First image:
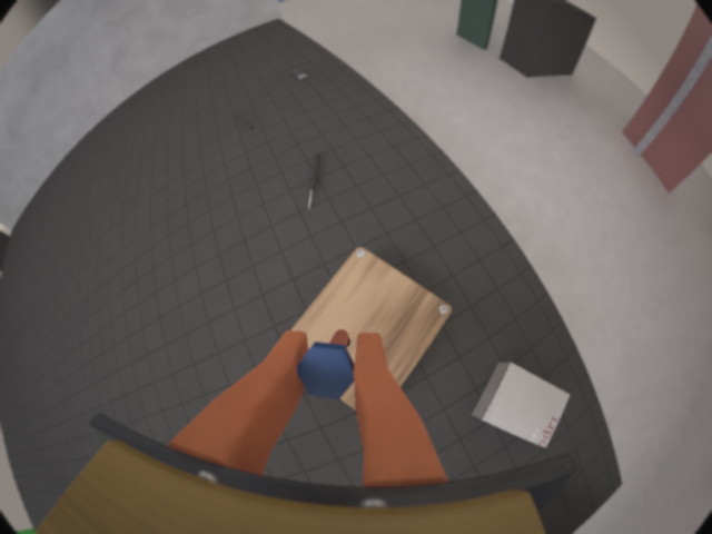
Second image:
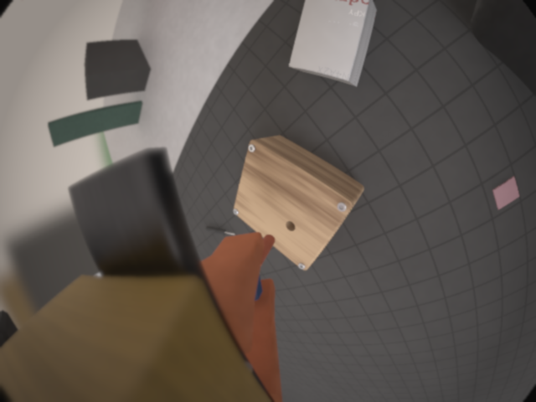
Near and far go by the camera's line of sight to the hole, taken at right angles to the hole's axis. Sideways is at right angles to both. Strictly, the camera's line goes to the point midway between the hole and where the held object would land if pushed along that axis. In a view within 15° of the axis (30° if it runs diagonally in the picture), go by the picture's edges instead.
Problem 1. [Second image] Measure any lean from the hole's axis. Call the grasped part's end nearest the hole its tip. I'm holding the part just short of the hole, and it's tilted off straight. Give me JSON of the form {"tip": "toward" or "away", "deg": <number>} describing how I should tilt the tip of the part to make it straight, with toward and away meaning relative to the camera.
{"tip": "toward", "deg": 18}

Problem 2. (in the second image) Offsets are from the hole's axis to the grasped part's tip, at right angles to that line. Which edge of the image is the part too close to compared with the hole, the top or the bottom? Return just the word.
top

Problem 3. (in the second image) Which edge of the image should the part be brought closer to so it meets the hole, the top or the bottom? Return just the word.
bottom

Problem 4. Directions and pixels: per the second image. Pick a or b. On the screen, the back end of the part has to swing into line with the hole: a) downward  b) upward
b

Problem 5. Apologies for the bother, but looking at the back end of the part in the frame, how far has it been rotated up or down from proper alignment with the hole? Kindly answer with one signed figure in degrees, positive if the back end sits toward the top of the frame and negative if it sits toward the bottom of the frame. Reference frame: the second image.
-11°

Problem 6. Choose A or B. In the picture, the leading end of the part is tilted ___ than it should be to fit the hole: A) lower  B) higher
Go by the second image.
B
